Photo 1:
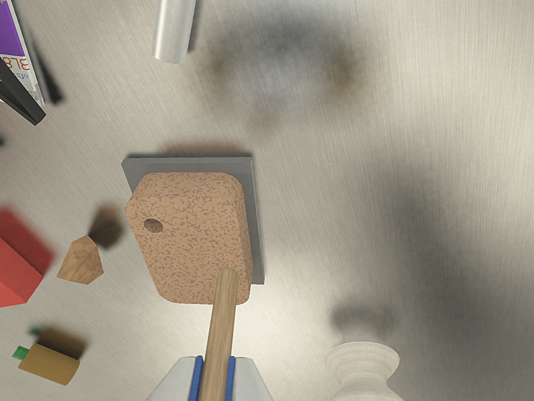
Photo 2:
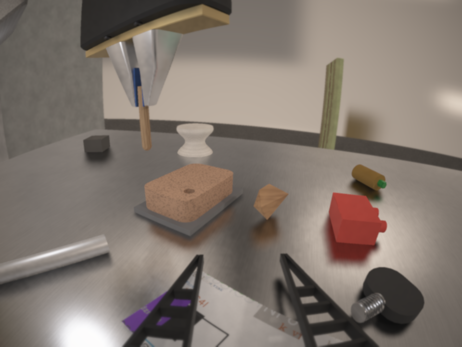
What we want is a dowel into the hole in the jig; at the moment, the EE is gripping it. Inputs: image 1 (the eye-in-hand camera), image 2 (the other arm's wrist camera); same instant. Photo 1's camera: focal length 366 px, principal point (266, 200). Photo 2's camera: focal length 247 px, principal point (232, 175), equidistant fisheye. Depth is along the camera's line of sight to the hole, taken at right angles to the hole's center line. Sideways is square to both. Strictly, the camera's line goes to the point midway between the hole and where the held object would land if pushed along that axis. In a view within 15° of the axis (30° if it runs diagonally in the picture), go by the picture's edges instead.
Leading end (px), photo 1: (229, 269)
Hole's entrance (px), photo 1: (153, 225)
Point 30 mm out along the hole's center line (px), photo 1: (122, 291)
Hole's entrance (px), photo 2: (189, 191)
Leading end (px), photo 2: (147, 150)
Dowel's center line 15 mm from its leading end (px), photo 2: (145, 128)
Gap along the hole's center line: 22.7 mm
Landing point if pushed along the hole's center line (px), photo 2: (149, 181)
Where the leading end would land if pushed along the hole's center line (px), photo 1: (239, 220)
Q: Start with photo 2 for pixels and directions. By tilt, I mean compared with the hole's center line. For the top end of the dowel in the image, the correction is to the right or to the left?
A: right
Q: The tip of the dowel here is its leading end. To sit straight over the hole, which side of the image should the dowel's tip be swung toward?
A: Left
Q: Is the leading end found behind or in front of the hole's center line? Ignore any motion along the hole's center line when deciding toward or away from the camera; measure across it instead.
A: Behind
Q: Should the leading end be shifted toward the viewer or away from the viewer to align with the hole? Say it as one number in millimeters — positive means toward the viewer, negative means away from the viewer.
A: 20.8
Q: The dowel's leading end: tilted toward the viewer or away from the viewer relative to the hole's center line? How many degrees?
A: 3° toward
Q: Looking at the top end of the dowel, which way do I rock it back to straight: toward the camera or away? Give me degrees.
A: Toward the camera, 3°
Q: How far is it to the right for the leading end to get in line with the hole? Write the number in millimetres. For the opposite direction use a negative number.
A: 26.3
